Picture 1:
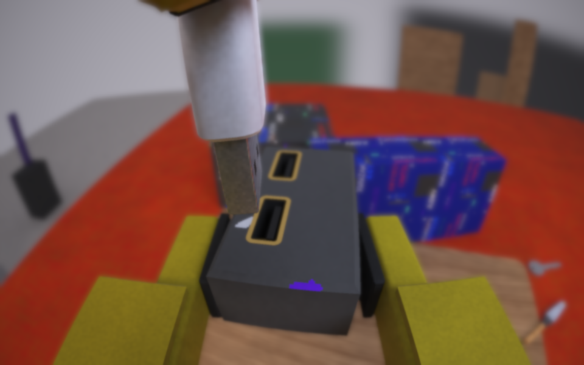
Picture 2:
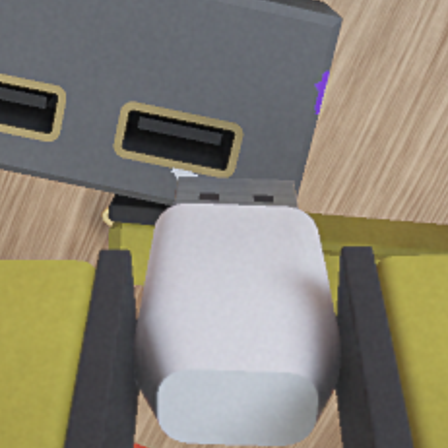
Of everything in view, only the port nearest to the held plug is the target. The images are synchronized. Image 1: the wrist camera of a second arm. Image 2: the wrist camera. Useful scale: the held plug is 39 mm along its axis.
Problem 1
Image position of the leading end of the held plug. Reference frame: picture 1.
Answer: (246, 191)
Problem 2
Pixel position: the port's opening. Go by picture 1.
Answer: (269, 218)
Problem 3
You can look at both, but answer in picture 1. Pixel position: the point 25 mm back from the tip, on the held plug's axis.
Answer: (222, 27)
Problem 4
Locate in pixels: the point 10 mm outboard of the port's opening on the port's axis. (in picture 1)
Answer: (266, 175)
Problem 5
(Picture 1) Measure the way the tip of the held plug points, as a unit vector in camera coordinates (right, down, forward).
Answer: [0.06, 0.84, 0.54]
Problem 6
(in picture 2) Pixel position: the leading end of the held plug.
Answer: (235, 197)
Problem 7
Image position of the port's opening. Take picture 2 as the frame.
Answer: (178, 140)
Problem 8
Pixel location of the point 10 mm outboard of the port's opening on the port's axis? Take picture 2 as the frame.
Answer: (177, 165)
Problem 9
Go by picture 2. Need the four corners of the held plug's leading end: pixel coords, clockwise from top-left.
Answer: (177, 175), (294, 179), (291, 219), (176, 215)
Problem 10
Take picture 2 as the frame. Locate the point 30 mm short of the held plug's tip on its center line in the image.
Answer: (236, 344)
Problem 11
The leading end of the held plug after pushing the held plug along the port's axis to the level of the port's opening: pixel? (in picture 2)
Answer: (230, 166)
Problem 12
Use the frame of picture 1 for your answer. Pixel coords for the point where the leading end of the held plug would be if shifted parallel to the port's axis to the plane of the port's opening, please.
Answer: (253, 240)
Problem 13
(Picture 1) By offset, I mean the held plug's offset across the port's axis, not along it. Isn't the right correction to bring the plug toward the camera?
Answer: No
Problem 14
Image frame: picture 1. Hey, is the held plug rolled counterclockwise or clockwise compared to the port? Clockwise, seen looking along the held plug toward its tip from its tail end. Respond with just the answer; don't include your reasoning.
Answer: counterclockwise
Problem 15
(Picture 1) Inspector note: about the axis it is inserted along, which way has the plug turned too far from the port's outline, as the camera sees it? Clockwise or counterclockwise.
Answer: counterclockwise
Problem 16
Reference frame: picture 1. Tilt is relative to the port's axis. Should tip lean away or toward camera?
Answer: away
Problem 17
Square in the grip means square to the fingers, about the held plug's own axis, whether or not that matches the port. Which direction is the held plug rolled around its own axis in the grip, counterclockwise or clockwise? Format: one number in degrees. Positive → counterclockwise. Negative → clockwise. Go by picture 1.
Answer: -3
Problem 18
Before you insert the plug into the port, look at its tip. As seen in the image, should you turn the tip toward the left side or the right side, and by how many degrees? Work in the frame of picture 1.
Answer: The left side, 2 degrees
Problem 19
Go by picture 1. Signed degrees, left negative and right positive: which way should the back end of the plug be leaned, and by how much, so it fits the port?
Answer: +2°
